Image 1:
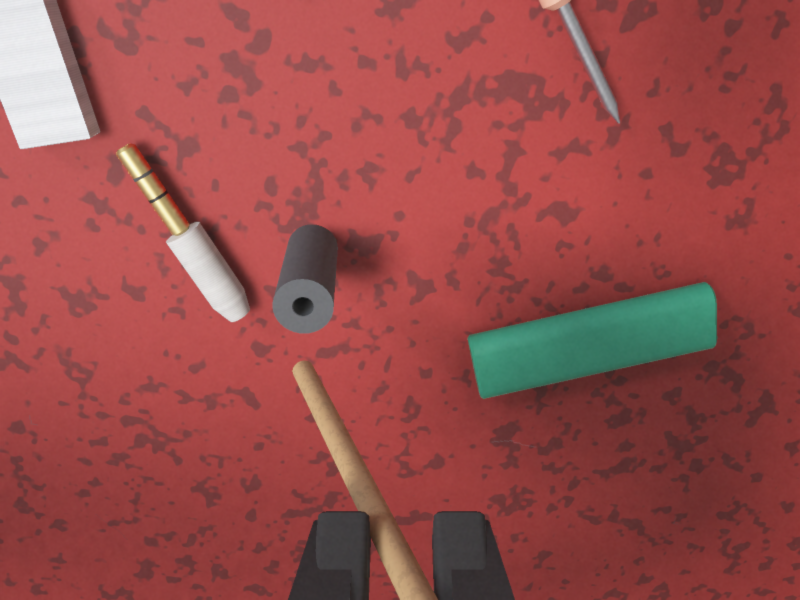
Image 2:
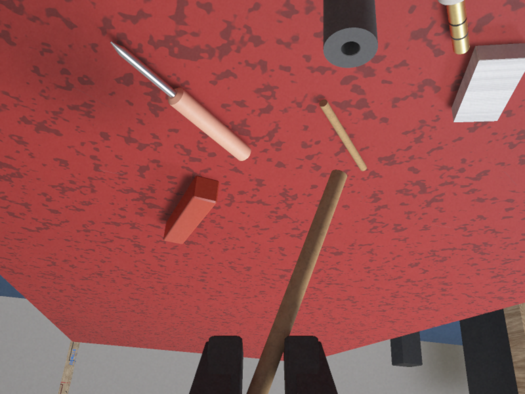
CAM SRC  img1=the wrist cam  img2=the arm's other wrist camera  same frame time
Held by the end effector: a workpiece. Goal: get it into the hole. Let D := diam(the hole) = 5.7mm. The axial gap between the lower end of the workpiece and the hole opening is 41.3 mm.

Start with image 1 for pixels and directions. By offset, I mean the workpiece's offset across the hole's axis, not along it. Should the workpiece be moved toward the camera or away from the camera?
away from the camera
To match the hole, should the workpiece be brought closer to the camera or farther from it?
Farther
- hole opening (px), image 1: [303, 306]
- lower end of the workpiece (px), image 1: [303, 369]
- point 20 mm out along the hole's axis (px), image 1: [297, 343]
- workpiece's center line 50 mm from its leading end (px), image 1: [386, 534]
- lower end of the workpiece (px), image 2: [339, 174]
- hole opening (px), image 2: [350, 48]
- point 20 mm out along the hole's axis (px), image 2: [352, 101]
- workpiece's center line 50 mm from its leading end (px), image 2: [273, 350]
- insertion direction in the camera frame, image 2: [0.06, -0.90, 0.44]
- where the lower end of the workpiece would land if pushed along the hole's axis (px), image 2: [337, 60]
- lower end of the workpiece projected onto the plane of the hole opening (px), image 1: [314, 288]
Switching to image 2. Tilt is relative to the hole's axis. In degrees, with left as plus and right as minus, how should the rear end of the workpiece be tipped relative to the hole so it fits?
-18°
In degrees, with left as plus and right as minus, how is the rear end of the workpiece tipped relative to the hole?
+18°
